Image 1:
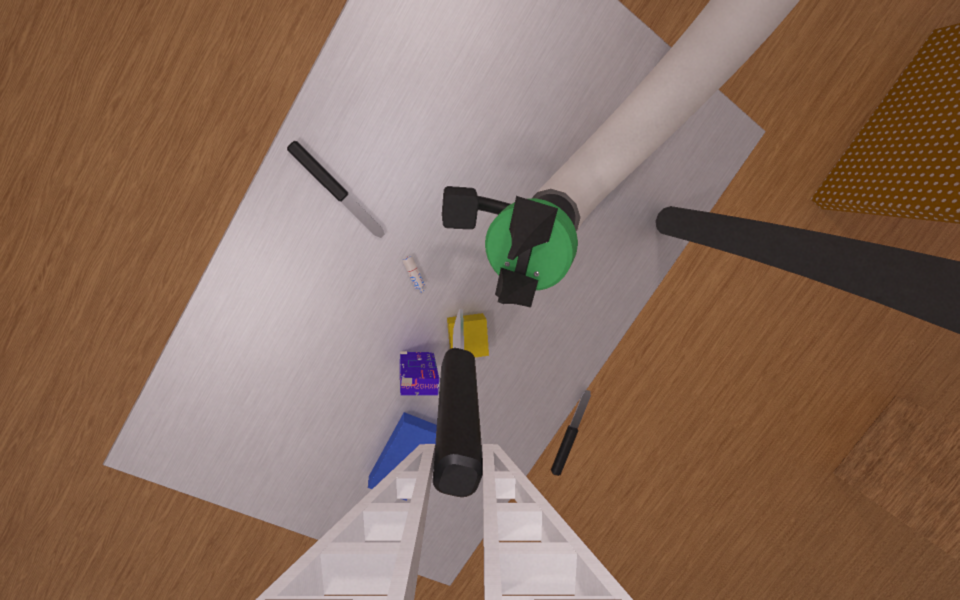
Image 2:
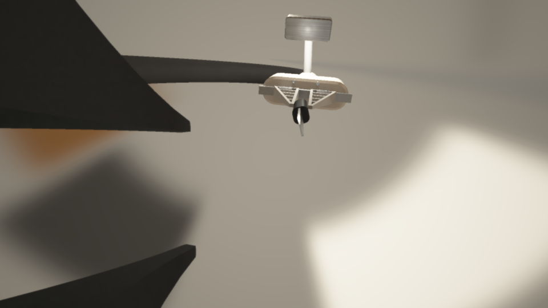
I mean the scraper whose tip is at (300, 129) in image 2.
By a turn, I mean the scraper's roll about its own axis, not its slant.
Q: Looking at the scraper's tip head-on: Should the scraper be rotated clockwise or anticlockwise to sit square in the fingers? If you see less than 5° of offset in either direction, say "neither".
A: Clockwise
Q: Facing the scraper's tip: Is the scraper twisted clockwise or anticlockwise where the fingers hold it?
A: Anticlockwise
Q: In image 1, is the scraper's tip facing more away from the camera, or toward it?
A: Away
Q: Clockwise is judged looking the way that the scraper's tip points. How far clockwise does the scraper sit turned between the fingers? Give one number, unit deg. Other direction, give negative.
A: 18
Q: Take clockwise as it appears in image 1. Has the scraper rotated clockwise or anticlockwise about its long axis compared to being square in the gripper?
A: Clockwise
